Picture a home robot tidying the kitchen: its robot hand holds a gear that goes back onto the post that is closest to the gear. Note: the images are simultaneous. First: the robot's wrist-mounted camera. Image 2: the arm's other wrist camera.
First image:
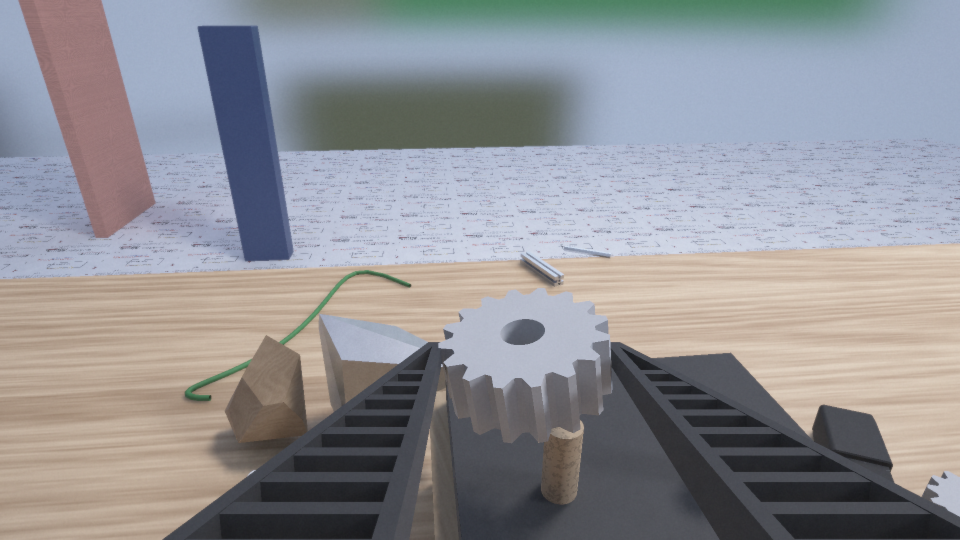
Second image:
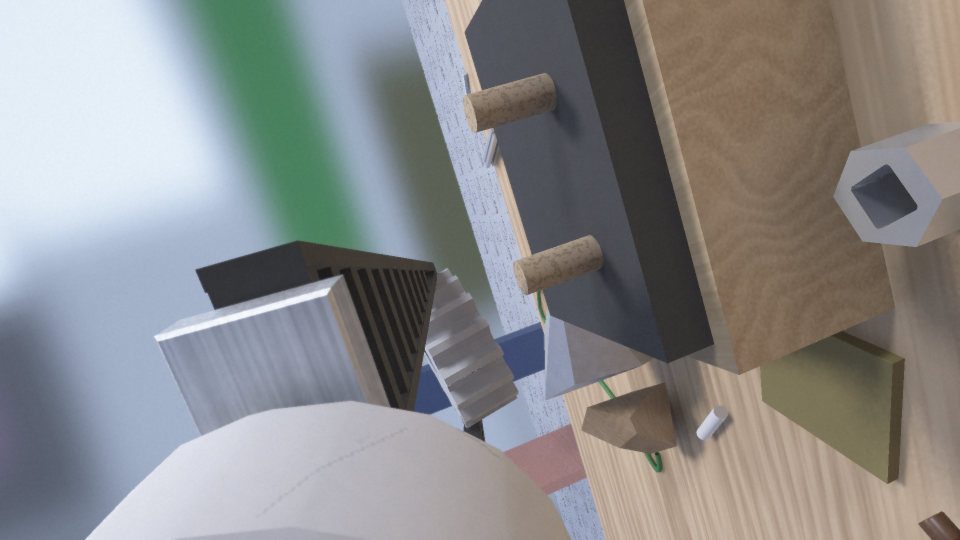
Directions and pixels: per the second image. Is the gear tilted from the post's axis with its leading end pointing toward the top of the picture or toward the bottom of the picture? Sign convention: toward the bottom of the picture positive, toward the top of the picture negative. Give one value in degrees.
-9
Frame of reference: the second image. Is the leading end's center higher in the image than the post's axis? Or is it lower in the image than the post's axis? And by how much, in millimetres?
13 mm lower
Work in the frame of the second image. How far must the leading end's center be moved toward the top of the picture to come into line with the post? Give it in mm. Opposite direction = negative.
+13
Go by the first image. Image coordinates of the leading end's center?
(529, 382)
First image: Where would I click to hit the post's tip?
(564, 425)
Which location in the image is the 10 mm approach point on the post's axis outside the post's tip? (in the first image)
(566, 400)
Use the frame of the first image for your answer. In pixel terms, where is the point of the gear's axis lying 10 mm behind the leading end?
(525, 356)
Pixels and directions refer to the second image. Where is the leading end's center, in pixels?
(479, 333)
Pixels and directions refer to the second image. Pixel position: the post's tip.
(520, 278)
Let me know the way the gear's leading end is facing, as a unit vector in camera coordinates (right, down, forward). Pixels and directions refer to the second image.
[0.86, -0.46, 0.19]
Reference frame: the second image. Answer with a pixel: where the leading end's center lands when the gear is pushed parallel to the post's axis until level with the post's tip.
(532, 313)
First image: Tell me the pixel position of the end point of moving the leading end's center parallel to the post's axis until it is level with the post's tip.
(527, 432)
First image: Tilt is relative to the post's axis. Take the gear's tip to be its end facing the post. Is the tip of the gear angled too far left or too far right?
Too far right
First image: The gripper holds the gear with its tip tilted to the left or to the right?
The tip is tilted to the right.
